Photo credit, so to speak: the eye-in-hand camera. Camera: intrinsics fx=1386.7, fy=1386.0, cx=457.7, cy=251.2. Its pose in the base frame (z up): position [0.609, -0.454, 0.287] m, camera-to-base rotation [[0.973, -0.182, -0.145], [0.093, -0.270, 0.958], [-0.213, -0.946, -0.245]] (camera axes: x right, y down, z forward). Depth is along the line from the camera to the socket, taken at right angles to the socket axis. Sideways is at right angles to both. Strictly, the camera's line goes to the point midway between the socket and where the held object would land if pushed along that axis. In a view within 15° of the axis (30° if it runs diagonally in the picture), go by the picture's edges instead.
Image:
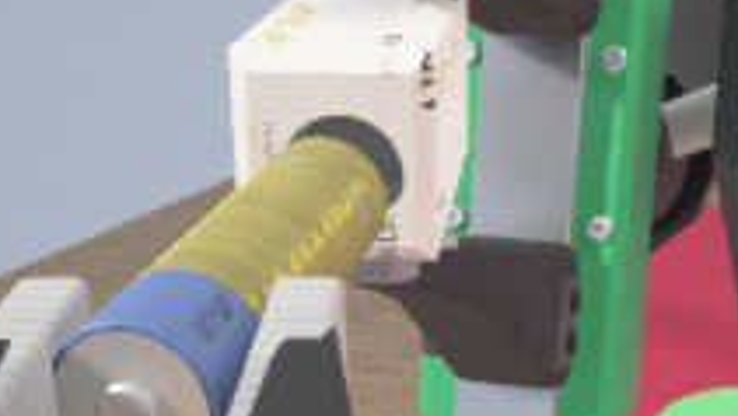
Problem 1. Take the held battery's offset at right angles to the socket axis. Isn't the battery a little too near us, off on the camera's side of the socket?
Yes

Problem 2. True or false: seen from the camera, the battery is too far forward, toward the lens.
True

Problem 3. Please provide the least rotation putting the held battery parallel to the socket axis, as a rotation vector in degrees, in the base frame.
[0, -1, 8]

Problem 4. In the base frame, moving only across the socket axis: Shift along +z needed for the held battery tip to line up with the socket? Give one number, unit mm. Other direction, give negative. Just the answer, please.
-2

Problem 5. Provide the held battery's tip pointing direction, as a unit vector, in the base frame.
[0.14, 0.99, 0.07]

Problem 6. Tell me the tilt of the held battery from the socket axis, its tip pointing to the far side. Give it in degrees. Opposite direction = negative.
-5.6

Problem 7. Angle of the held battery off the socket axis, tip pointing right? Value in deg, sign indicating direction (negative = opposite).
+5.7
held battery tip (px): (325,198)
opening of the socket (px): (341,176)
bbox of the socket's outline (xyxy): [279, 115, 403, 235]
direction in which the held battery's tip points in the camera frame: [0.21, -0.36, 0.91]
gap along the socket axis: 19 mm
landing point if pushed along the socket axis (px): (351,153)
